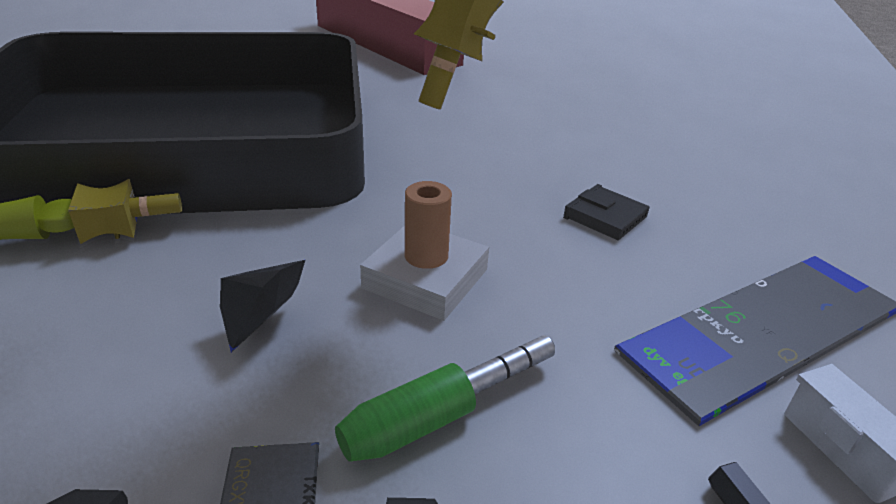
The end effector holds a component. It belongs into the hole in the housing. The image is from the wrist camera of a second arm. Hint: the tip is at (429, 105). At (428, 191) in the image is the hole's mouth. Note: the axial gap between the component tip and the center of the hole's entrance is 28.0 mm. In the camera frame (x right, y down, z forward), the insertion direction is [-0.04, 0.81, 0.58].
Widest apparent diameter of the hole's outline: 23 px
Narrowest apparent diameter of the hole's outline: 12 px
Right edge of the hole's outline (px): (440, 192)
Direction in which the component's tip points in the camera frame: [-0.34, 0.90, 0.27]
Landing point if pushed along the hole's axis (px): (426, 195)
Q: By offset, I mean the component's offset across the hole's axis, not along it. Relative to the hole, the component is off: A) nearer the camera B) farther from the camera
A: A
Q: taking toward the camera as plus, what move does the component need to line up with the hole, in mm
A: -2 mm
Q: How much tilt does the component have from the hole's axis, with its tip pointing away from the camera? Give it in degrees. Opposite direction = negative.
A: -18.4
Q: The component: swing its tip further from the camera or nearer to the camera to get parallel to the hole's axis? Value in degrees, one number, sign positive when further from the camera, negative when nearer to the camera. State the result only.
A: 18.4
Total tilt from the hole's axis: 25.4°
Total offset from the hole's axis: 2 mm
